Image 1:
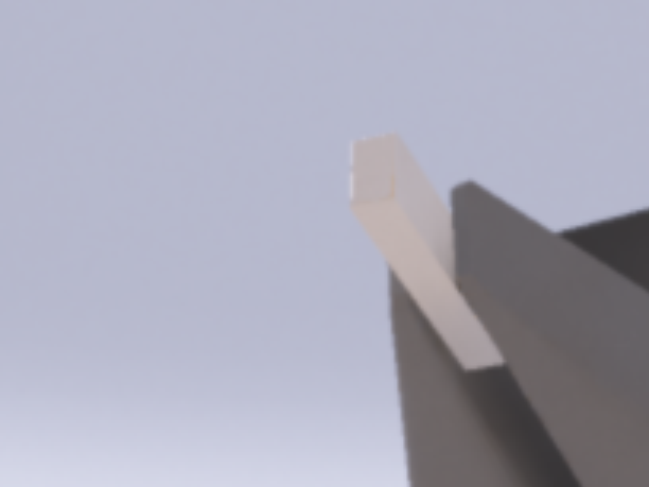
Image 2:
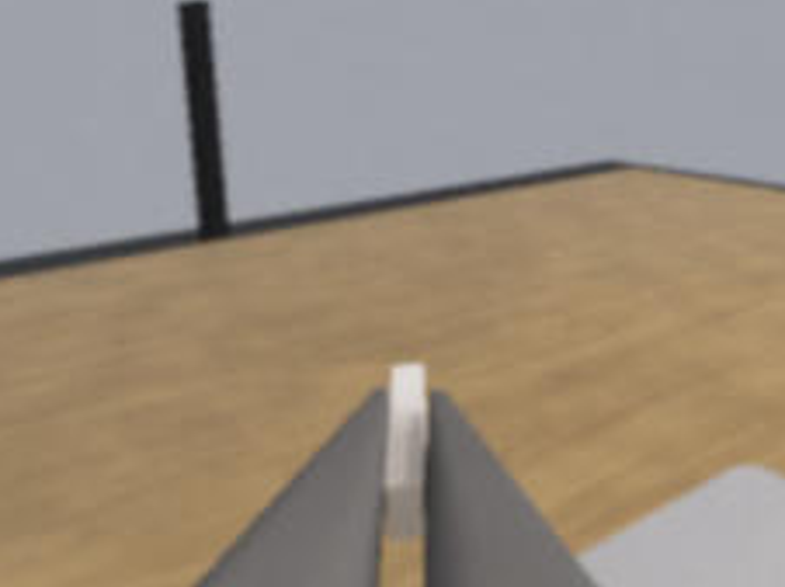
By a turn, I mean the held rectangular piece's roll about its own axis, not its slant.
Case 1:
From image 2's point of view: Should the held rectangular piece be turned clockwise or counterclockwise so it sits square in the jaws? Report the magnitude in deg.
5.1° clockwise
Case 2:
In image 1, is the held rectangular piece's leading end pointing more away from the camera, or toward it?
Toward
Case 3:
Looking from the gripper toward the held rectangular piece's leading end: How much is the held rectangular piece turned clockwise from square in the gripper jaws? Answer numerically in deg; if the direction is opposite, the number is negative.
-5.1
